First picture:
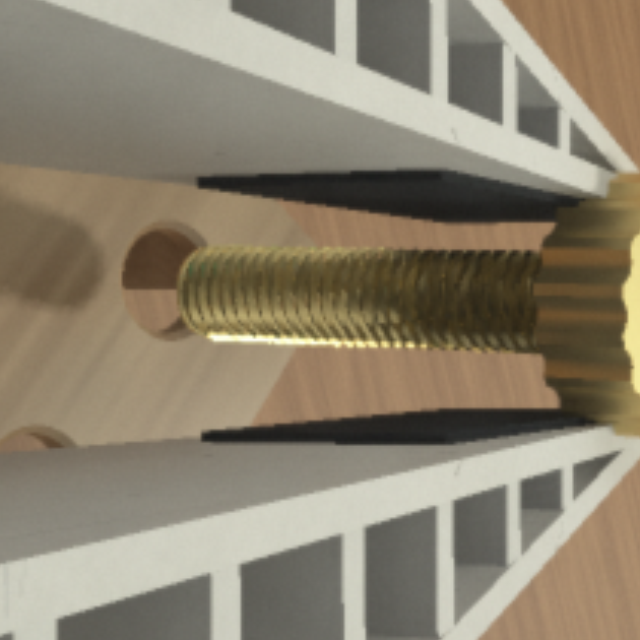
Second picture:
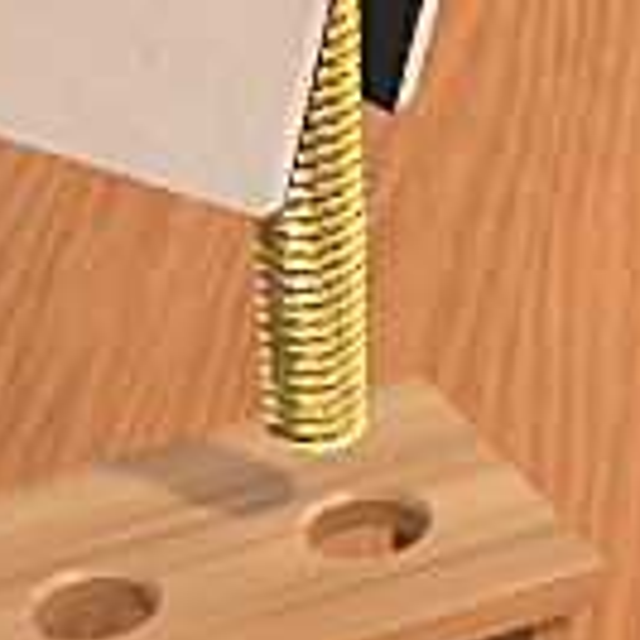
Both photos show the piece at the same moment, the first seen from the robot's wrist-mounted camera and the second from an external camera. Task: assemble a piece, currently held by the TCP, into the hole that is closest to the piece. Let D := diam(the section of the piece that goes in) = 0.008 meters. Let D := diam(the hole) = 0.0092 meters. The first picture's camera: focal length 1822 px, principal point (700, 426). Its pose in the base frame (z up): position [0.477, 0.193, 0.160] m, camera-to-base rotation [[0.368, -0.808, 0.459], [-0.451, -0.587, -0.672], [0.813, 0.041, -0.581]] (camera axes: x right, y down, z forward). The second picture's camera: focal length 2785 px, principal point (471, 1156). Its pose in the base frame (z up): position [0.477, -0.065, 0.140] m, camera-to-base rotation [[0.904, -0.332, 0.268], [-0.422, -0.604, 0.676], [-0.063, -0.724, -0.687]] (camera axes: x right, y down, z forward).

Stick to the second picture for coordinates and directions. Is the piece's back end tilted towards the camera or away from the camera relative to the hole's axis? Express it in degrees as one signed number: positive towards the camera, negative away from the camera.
4
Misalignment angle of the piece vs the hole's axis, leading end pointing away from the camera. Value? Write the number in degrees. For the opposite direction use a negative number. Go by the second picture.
4
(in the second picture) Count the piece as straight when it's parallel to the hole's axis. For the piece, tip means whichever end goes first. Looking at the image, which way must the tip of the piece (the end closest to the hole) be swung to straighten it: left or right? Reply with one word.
right
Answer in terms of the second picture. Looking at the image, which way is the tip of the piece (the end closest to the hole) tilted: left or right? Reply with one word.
left
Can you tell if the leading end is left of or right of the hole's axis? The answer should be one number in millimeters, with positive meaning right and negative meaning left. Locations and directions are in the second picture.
-2.9
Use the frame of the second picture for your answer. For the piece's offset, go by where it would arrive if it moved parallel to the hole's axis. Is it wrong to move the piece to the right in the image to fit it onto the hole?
No
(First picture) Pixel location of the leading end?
(208, 292)
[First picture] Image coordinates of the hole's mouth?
(171, 280)
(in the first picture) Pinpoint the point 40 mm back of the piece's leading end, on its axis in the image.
(607, 305)
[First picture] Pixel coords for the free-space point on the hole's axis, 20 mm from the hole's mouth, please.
(328, 279)
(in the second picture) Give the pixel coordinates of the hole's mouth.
(363, 522)
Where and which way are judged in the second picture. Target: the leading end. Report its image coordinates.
(315, 425)
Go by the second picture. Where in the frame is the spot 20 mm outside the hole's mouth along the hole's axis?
(338, 278)
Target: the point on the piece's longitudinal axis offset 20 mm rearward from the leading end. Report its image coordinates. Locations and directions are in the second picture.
(306, 176)
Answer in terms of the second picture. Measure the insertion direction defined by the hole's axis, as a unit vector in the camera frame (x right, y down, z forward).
[0.06, 0.72, 0.69]
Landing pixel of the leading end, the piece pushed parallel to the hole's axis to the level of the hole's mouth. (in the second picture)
(326, 522)
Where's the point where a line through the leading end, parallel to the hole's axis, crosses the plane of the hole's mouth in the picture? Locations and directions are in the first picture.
(145, 292)
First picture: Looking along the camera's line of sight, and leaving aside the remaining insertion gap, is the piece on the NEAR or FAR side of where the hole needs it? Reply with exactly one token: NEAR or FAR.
NEAR
